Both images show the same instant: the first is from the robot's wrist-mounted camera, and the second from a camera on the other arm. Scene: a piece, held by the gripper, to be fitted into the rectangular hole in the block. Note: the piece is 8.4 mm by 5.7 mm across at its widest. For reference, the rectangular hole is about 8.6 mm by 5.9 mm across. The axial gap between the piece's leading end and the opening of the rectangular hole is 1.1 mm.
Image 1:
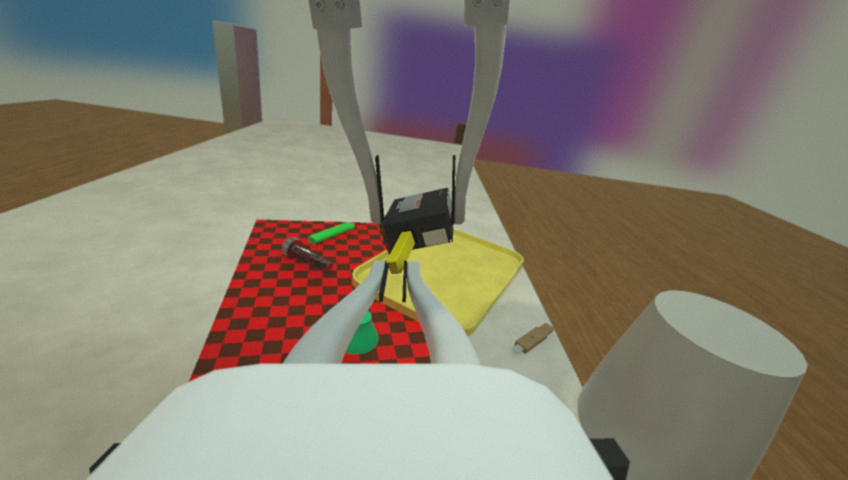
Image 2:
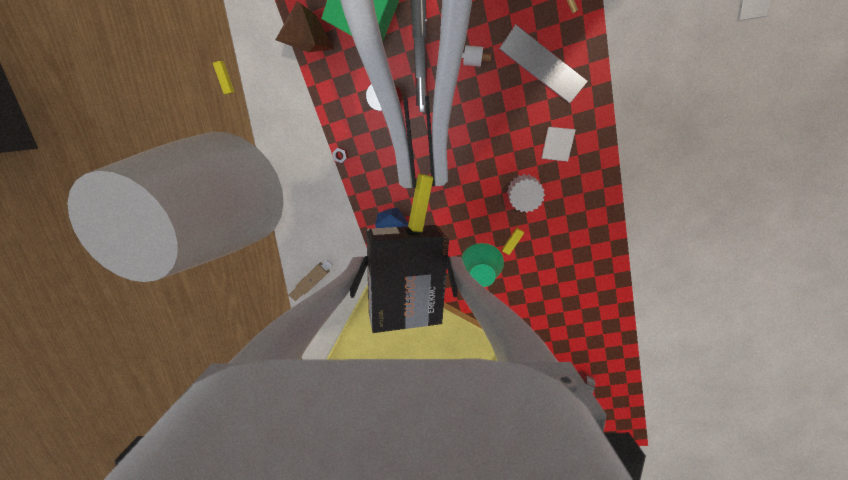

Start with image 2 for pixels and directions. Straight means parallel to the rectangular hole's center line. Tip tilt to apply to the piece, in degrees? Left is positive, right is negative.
-9°
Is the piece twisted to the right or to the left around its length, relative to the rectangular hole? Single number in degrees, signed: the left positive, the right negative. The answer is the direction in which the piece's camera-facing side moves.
0
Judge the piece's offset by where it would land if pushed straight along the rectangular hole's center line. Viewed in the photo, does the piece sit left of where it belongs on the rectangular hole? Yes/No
No
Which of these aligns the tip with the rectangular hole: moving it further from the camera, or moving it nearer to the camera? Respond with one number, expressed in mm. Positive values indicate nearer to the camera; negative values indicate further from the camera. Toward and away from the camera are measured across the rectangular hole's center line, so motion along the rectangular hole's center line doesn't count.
-0.1
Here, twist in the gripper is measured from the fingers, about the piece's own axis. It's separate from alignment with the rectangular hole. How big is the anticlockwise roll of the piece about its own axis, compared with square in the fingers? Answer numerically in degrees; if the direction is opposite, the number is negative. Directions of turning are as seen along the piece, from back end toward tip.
19
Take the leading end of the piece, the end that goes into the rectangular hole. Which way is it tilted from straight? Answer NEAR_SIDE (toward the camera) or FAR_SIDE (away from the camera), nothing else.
NEAR_SIDE
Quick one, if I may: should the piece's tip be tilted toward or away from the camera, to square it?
Away
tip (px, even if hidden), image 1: [408, 237]
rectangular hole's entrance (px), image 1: [411, 236]
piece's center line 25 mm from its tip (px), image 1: [395, 264]
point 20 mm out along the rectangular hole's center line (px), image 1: [406, 252]
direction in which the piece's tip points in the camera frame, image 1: [0.24, -0.56, 0.80]
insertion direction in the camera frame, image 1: [0.09, -0.41, 0.91]
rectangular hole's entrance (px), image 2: [412, 231]
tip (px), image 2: [415, 229]
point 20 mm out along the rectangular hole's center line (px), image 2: [413, 193]
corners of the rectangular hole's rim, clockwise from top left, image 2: [405, 228], [416, 228], [420, 234], [408, 235]
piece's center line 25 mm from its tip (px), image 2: [424, 180]
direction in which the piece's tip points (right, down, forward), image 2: [-0.19, 0.95, 0.23]
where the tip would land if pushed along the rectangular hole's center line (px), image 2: [415, 231]
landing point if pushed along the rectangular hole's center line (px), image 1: [408, 236]
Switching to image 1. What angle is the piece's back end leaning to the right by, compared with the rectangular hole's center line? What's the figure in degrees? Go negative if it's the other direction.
-5
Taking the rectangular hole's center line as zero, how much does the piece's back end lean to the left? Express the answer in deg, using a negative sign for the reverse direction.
5
